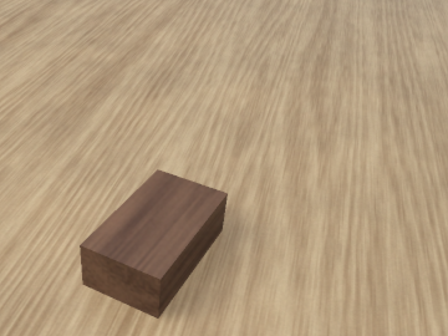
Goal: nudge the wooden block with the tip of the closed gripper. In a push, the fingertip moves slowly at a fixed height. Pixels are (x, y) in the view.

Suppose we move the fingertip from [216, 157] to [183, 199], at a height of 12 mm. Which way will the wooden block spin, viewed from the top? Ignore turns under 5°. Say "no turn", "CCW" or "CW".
no turn
